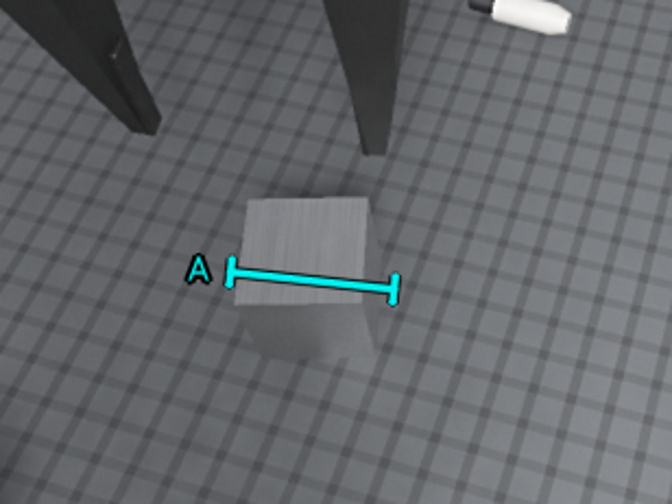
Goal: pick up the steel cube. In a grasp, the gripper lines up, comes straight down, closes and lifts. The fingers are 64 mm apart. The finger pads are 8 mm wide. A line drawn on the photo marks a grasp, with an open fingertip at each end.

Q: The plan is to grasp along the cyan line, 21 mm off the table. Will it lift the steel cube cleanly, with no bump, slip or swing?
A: Yes
